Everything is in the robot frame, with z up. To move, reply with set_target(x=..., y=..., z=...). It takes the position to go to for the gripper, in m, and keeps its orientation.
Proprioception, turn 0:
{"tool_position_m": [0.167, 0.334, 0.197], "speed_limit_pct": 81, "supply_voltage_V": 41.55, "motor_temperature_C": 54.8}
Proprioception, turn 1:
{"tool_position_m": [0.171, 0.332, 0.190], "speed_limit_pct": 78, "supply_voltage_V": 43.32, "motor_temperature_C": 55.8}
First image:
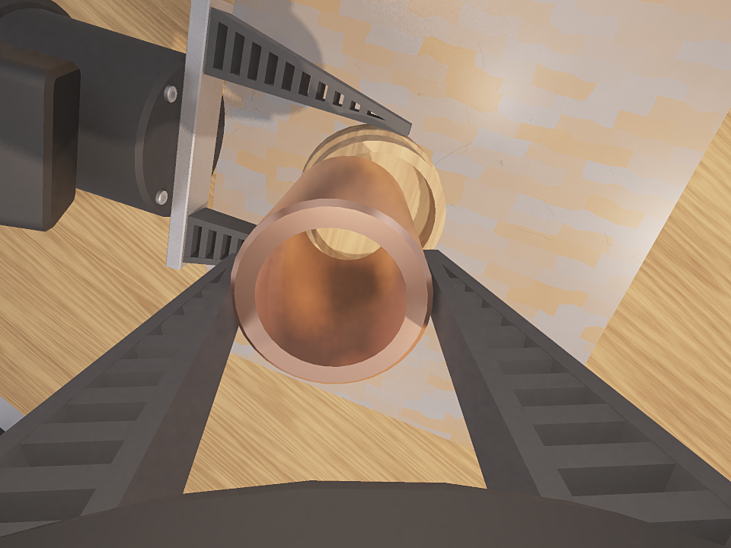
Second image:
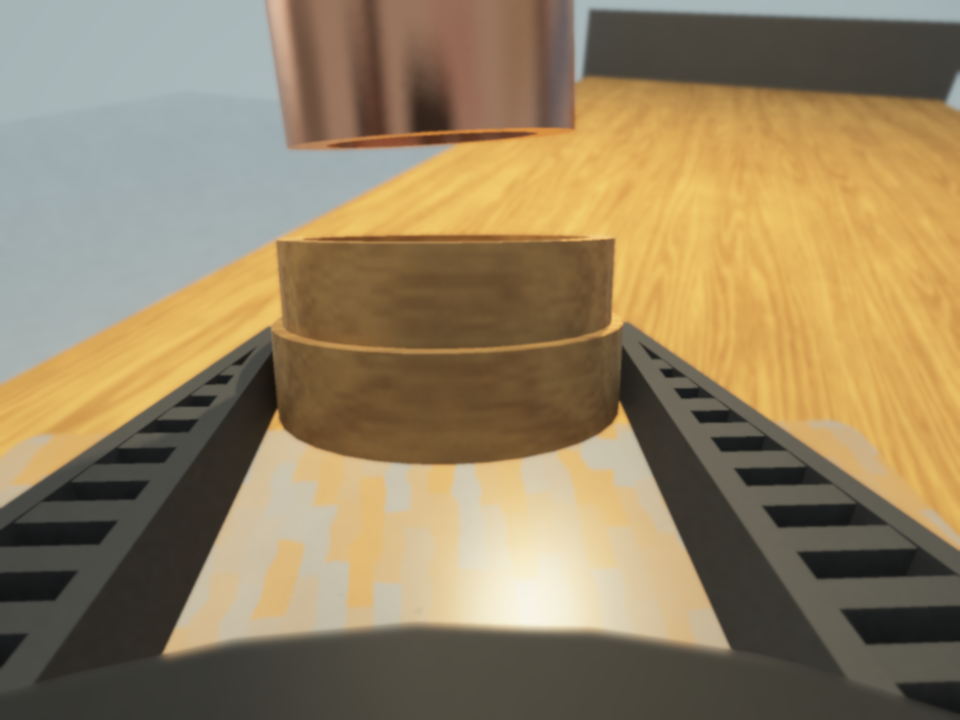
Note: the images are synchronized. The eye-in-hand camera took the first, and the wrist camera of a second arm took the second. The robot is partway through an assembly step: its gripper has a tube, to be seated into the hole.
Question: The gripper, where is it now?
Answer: [0.171, 0.332, 0.190]
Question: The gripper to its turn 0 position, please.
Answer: set_target(x=0.167, y=0.334, z=0.197)
